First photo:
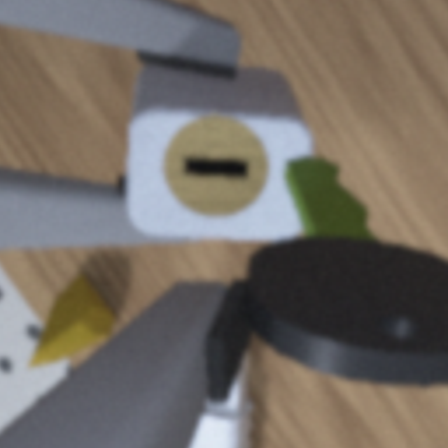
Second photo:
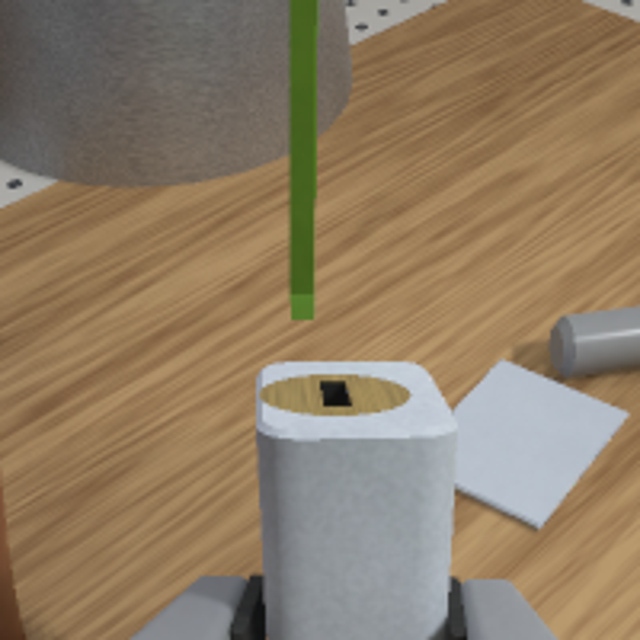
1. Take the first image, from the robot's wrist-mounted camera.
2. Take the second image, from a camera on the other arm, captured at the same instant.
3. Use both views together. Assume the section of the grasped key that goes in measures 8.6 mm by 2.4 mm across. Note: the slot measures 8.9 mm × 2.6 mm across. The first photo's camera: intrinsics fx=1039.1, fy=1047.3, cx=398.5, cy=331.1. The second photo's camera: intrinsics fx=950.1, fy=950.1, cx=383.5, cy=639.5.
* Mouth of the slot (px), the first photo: (216, 167)
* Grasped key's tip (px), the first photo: (312, 165)
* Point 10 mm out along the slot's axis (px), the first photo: (219, 190)
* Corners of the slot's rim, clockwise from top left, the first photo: (184, 156), (249, 160), (248, 178), (183, 174)
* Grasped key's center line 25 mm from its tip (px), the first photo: (345, 236)
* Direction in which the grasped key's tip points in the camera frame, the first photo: [-0.22, -0.47, 0.86]
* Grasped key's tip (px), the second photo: (303, 318)
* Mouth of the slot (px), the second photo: (335, 393)
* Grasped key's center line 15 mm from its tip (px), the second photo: (303, 159)
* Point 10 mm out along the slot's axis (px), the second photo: (334, 285)
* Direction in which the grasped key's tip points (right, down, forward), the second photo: [-0.04, 0.89, 0.46]
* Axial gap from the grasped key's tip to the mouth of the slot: 0.0045 m
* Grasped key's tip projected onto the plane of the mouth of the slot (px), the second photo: (304, 361)
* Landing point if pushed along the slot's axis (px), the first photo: (309, 155)
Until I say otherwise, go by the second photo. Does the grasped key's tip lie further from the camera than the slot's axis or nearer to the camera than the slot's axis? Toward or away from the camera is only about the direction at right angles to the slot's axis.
Further
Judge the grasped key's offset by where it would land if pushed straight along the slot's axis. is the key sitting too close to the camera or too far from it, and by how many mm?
too far from the camera, 12.6 mm
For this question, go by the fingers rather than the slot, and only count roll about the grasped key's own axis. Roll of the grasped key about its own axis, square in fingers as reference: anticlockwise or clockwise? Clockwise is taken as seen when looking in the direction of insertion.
Clockwise
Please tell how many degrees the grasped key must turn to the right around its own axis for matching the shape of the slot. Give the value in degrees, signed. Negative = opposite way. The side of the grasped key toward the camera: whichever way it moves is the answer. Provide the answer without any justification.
4
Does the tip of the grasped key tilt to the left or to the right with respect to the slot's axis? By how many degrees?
2 degrees left
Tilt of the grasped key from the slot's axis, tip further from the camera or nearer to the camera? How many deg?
2 degrees nearer
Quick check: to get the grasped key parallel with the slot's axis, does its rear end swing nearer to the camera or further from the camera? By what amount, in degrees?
2 degrees nearer
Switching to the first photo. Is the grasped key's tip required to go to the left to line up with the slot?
Yes
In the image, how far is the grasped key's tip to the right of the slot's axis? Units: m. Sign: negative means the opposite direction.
0.0129
